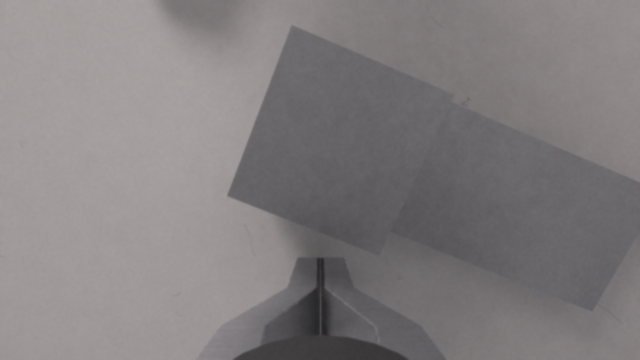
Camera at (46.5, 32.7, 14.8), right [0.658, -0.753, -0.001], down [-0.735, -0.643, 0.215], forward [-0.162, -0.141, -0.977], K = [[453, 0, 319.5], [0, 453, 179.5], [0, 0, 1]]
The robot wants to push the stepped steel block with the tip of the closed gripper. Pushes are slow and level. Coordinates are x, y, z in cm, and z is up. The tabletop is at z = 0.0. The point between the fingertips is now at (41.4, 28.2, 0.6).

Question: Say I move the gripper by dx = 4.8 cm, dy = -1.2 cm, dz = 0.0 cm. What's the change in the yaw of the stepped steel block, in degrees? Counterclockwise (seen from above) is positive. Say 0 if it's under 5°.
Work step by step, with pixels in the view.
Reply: The push goes from (320, 284) to (444, 203).
In the view, it goes mostly right.
The center of mass is at (402, 162). Projected to the push's height, it's at (397, 157).
The push's line passes below the center of mass.
Pushing right, below the center of mass, turns it counterclockwise.
Answer: 28
